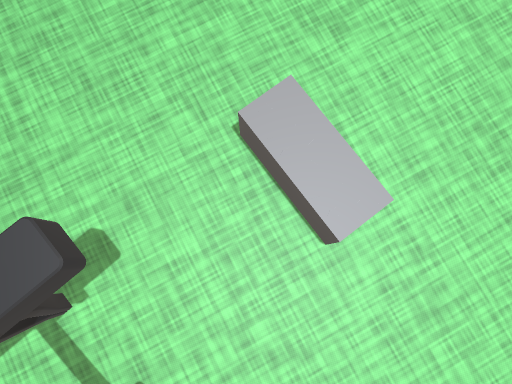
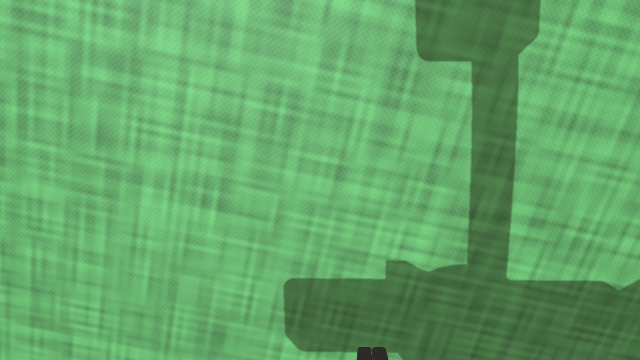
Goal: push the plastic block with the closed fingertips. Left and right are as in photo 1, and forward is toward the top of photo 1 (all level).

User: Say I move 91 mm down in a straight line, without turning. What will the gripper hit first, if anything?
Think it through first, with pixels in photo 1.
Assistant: Path of the gripper's tip: [62, 303] to [109, 292]
Height above the table: 77 mm to -14 mm
After 78 mm, a finger hits the table at [99, 289].
Answer: The table
